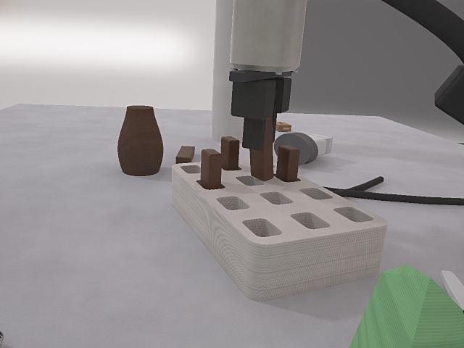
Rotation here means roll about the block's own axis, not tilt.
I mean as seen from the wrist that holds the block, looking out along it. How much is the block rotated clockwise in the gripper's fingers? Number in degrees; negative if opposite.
29
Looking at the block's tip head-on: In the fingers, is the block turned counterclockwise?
yes
